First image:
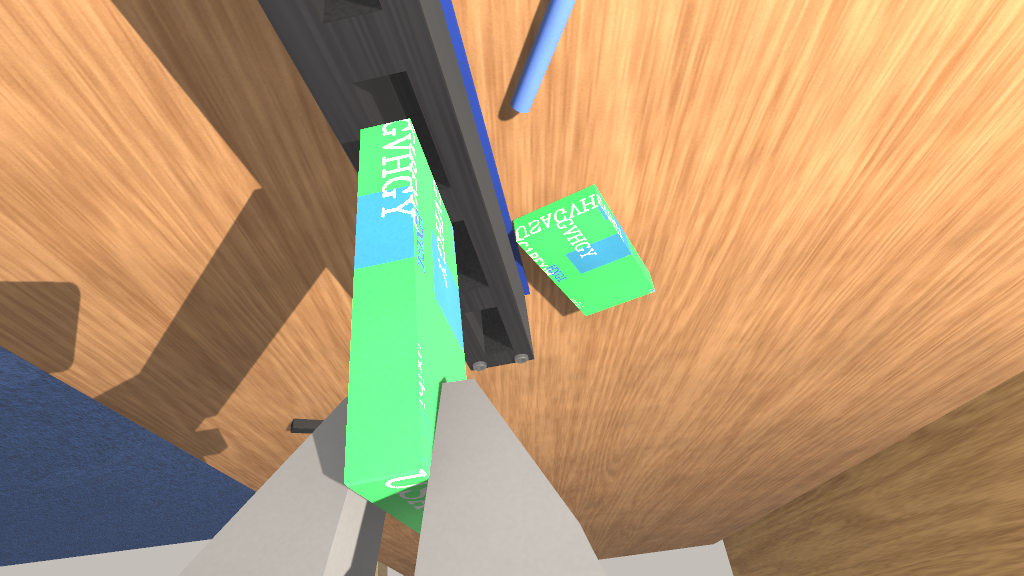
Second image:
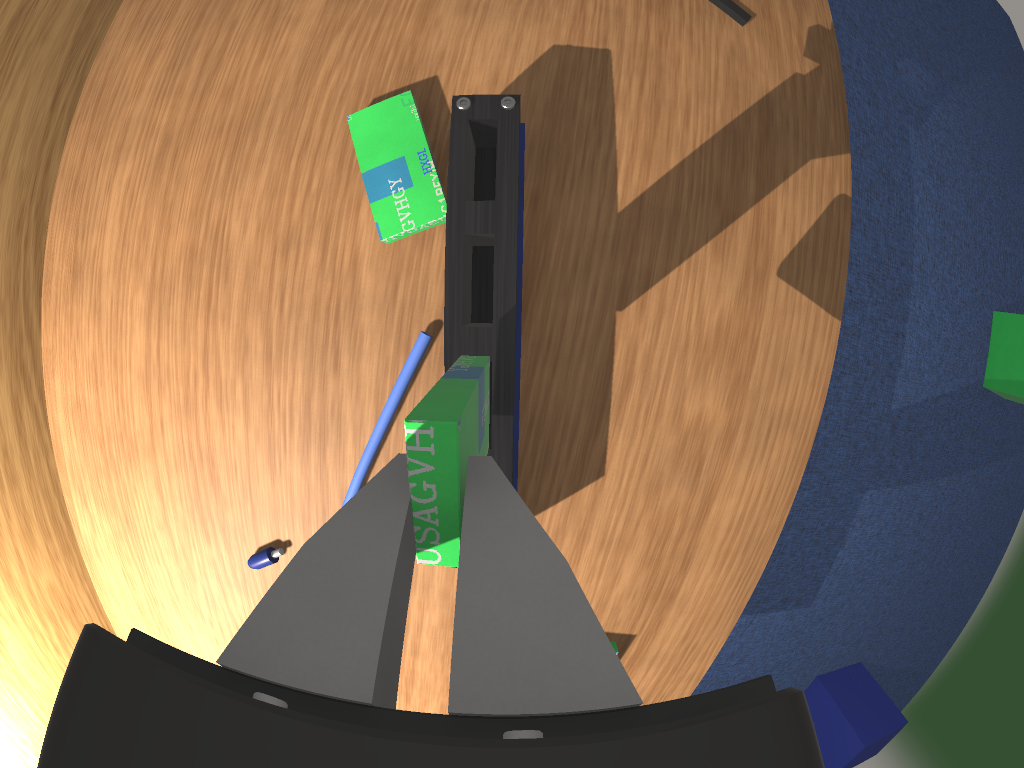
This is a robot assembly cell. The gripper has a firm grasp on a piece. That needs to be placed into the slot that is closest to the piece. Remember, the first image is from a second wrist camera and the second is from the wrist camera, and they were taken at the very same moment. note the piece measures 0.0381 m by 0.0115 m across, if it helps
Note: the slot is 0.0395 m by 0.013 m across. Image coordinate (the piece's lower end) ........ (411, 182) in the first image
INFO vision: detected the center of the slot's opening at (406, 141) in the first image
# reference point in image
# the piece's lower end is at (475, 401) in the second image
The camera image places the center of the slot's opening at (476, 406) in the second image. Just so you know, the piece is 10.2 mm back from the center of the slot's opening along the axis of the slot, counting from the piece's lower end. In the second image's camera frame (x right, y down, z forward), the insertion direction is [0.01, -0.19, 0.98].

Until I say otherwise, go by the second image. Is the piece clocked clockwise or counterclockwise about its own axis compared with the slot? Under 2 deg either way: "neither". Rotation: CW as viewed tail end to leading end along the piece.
neither
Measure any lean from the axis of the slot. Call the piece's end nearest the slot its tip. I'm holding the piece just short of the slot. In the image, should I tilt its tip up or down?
Down
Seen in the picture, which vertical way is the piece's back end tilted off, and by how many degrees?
Down, 3°
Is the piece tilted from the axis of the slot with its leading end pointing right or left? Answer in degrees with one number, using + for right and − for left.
1
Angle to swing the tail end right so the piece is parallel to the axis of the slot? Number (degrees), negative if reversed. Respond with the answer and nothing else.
1
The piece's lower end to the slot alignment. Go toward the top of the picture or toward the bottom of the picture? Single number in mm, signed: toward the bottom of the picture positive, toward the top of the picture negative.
4
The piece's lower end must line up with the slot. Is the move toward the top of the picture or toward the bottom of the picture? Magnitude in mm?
Down, 4 mm
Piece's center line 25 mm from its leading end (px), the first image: (414, 259)
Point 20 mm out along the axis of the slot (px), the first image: (408, 199)
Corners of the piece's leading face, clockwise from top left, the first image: (363, 129), (408, 118), (451, 226), (414, 234)
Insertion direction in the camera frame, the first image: [-0.12, -0.83, 0.54]
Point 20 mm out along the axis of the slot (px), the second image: (472, 418)
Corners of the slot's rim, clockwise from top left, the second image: (461, 360), (492, 361), (491, 449), (462, 448)
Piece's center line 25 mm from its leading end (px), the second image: (467, 421)
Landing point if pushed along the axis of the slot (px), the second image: (477, 396)
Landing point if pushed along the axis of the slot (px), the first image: (411, 154)
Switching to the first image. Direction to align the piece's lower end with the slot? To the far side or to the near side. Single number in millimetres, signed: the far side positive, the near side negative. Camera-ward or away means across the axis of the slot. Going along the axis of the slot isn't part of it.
-4
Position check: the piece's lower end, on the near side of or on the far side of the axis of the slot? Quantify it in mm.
Far side, 4 mm
